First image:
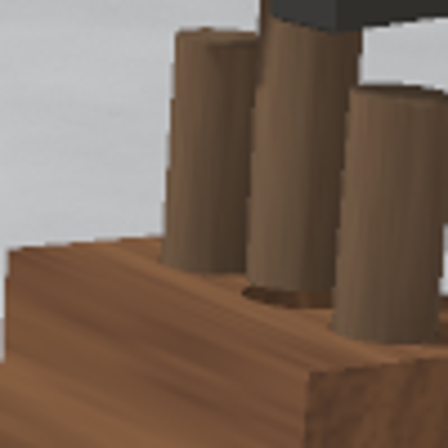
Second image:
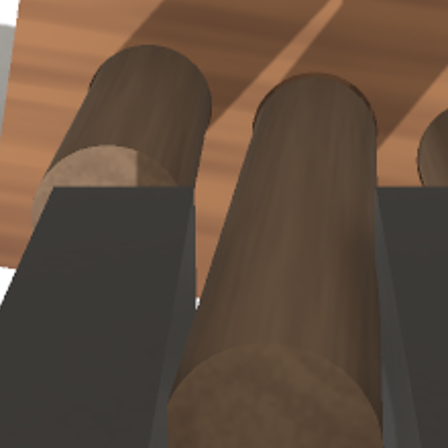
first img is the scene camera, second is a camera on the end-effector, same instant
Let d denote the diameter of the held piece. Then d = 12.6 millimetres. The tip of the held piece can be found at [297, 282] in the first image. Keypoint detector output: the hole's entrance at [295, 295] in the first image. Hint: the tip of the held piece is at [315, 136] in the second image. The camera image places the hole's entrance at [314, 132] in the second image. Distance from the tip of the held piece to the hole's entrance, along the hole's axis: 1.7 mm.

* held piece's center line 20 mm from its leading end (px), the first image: [305, 120]
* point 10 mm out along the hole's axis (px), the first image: [301, 216]
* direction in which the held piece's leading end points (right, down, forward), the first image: [-0.07, 0.98, 0.18]
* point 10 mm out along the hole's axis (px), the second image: [317, 168]
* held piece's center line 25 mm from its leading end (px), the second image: [302, 228]
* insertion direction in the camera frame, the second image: [0.00, -0.17, 0.99]
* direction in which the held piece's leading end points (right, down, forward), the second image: [0.07, -0.12, 0.99]
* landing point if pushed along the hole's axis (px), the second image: [314, 131]
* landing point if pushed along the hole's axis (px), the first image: [296, 295]
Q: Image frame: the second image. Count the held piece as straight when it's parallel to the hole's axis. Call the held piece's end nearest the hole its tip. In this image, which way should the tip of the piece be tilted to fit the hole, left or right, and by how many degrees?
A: Left, 4 degrees
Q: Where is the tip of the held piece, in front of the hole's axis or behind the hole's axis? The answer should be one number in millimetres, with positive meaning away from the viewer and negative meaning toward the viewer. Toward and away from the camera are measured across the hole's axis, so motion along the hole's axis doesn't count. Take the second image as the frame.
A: -0.1
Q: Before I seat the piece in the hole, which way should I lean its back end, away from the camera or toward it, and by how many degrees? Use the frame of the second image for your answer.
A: Away from the camera, by 3 degrees.
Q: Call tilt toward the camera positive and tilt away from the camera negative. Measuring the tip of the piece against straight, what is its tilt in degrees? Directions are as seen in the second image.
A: -3°
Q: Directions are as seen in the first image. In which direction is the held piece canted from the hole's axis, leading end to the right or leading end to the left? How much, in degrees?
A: right, 1°
